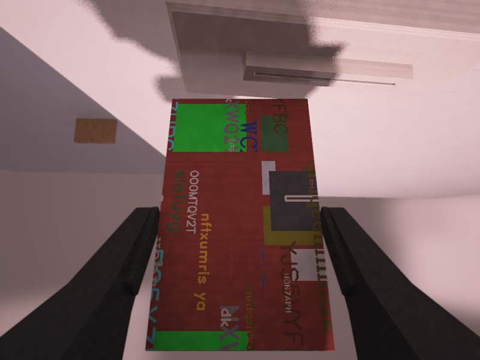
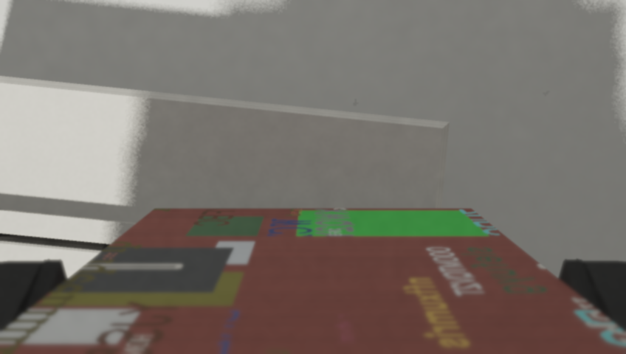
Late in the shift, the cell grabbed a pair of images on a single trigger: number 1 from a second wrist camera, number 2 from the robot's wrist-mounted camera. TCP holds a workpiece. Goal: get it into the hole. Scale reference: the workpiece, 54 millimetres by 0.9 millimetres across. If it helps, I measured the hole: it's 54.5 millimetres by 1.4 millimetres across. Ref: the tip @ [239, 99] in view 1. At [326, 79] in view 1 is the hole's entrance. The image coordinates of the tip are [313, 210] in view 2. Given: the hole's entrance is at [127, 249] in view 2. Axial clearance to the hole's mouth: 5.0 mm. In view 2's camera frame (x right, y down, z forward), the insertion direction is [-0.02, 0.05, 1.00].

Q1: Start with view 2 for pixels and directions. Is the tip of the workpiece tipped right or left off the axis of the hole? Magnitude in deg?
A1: 1° right

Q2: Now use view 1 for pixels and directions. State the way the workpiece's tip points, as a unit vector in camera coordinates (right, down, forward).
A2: [0.00, -0.94, 0.33]

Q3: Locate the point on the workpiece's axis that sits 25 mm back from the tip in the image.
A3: [239, 156]

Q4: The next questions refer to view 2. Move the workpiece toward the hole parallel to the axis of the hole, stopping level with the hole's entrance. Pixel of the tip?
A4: [312, 210]

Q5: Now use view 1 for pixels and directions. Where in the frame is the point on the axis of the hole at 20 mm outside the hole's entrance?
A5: [328, 130]

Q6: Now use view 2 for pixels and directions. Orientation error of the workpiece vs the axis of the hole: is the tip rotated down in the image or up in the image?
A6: Up

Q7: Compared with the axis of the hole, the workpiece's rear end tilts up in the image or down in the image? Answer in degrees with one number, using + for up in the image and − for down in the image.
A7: -10

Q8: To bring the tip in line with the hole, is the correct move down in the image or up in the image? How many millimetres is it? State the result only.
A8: 6.9 mm down

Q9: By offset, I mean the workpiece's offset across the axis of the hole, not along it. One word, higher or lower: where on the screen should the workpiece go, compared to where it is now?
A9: lower

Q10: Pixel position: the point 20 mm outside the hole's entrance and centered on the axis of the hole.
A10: [97, 255]

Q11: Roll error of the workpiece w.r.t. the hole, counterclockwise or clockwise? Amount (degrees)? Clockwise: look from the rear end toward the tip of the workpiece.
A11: 6° counterclockwise

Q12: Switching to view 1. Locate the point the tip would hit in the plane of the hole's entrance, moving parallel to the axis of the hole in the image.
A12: [240, 87]

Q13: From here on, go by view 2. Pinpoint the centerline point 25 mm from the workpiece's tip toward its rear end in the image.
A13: [313, 241]
